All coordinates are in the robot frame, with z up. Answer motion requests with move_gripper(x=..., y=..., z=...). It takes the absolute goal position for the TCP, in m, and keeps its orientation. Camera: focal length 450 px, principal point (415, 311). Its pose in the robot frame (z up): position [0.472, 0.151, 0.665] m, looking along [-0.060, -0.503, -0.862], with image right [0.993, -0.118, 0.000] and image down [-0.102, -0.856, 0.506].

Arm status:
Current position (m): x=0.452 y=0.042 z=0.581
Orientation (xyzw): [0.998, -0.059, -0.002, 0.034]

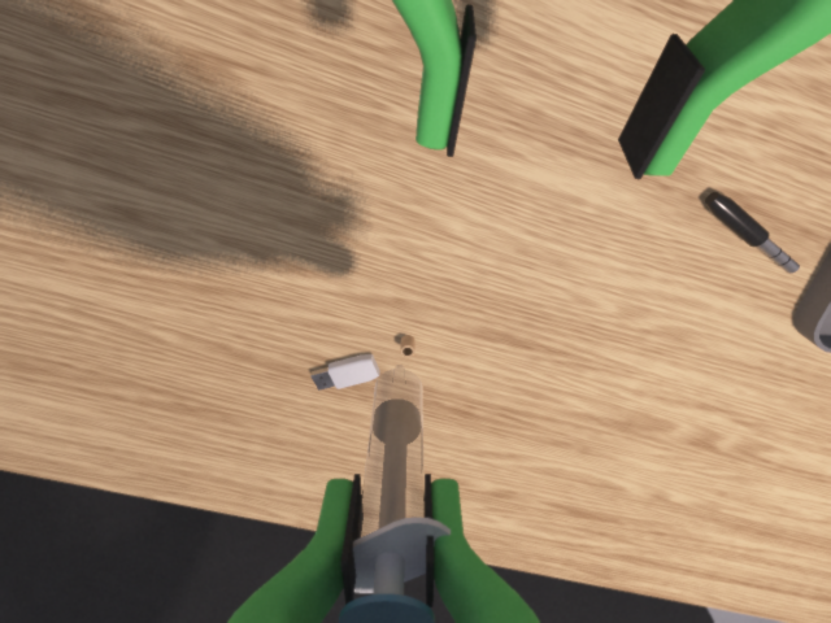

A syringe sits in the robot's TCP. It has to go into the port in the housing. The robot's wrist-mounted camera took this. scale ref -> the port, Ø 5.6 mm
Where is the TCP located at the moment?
x=0.452 y=0.042 z=0.581
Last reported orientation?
[0.998, -0.059, -0.002, 0.034]
